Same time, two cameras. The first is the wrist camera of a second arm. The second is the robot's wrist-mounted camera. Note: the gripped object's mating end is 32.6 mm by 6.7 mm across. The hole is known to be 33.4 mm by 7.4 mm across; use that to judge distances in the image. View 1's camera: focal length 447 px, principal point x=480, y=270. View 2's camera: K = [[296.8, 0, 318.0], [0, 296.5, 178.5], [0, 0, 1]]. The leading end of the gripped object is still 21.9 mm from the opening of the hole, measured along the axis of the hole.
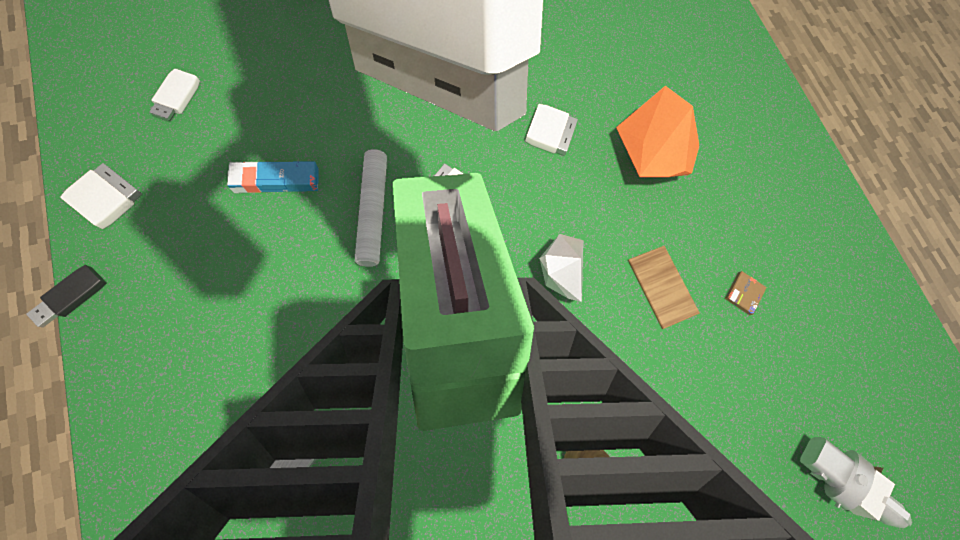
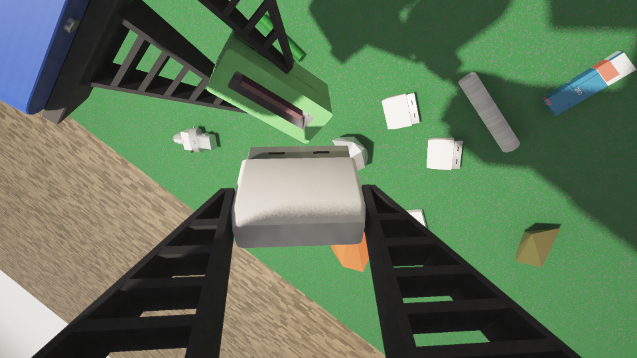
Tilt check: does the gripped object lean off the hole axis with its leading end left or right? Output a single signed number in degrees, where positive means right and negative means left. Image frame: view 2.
1
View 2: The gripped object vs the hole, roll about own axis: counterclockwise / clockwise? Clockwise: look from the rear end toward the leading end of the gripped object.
Counterclockwise
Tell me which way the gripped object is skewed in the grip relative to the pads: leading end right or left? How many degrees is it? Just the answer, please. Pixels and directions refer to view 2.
1° right
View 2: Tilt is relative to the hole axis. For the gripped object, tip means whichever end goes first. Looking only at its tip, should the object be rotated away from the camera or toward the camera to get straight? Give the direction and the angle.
Toward the camera, 5°
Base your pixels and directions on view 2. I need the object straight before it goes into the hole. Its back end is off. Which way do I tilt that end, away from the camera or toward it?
Away from the camera.
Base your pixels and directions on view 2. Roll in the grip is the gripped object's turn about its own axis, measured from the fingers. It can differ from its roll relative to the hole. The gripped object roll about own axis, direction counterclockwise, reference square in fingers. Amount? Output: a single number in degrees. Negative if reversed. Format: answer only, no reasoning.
1
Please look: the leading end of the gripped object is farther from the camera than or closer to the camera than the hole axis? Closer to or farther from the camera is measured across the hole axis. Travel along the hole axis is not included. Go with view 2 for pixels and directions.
Farther
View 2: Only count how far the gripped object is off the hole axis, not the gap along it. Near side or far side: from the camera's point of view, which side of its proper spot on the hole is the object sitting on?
Far side
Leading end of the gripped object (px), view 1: x=433, y=90
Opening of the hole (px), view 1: x=450, y=241
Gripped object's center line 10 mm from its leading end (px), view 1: x=425, y=21
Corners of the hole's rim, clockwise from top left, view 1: x=421, y=191, x=458, y=188, x=490, y=309, x=440, y=315
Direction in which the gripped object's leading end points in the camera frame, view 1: [0.04, 0.68, 0.73]
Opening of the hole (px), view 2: x=272, y=102
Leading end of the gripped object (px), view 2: x=299, y=153
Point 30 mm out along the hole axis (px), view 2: x=268, y=157
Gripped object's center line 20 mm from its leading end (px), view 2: x=299, y=195
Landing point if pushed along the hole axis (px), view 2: x=298, y=116
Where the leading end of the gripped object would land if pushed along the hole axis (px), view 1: x=439, y=206
